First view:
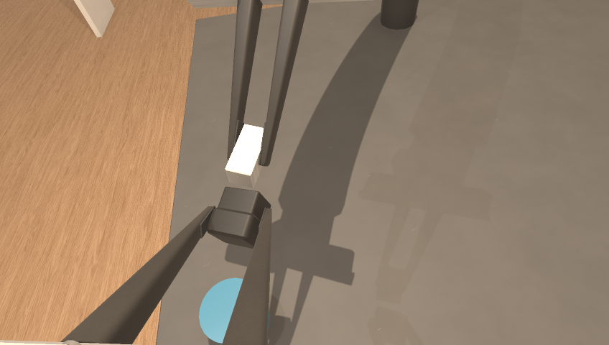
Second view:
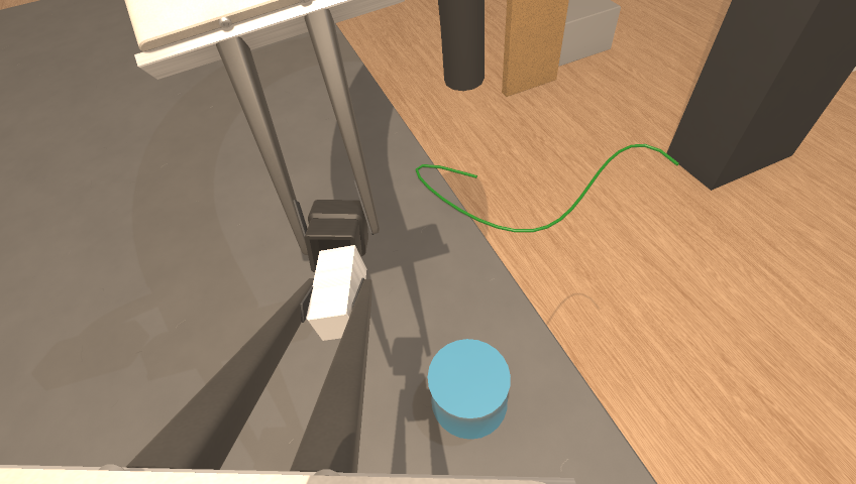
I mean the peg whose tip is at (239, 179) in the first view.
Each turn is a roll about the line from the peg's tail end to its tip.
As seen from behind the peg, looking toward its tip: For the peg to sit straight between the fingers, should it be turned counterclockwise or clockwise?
Clockwise
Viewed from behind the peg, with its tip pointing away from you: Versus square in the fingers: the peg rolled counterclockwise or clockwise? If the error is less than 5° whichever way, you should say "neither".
Counterclockwise
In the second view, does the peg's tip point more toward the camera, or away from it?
Away
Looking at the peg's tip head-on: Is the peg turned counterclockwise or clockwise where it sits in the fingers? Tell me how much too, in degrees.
13° clockwise
